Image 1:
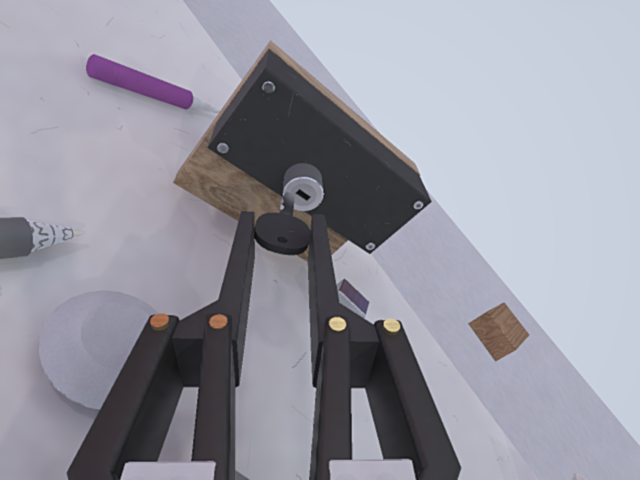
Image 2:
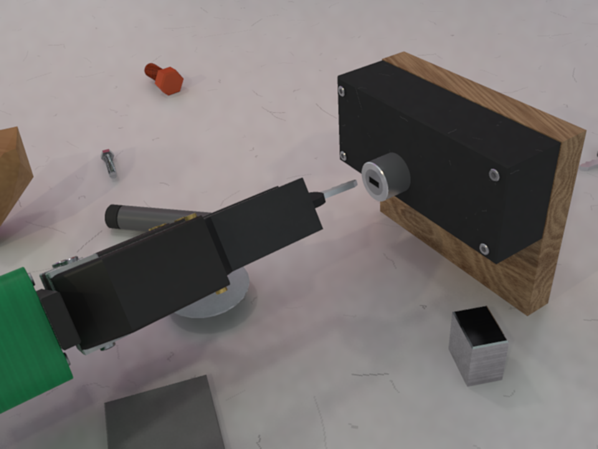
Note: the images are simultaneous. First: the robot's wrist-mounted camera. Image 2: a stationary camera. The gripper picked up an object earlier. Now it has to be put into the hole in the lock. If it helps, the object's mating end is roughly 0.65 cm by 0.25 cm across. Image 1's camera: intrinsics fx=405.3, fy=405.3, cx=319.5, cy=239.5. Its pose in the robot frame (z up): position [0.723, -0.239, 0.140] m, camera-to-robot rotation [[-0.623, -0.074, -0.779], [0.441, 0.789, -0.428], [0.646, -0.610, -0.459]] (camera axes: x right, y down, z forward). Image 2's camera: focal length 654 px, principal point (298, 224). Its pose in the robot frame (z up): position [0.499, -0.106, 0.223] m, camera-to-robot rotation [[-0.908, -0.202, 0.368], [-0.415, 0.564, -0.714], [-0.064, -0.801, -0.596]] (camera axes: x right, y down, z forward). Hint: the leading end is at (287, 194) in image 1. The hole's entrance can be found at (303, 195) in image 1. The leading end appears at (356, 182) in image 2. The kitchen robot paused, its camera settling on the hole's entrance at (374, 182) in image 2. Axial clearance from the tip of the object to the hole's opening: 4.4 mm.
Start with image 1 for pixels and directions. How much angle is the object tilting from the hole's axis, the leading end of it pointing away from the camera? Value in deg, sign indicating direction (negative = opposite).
+2

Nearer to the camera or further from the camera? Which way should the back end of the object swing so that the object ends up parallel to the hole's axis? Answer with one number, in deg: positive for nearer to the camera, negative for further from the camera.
-2

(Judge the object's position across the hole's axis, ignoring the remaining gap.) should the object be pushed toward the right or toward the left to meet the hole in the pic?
toward the right

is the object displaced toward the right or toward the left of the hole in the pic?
toward the left

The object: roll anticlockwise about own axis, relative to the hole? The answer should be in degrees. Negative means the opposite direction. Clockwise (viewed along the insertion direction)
+25

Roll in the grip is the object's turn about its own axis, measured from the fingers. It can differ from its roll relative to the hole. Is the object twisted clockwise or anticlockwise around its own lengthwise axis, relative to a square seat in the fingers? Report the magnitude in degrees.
Clockwise, 11°

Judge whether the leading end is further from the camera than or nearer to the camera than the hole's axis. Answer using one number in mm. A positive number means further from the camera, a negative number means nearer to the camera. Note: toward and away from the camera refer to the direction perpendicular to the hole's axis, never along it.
-3

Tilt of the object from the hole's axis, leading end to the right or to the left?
Right

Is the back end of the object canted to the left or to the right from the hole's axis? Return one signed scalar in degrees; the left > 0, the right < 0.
+3
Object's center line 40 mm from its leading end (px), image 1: (280, 248)
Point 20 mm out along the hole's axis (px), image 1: (304, 220)
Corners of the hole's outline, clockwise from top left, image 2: (369, 175), (379, 182), (379, 188), (369, 181)
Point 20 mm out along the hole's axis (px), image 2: (338, 198)
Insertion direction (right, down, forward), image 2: [0.83, -0.37, 0.41]
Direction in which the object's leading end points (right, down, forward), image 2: [0.86, -0.34, 0.37]
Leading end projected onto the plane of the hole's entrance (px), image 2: (363, 178)
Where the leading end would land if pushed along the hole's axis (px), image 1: (287, 189)
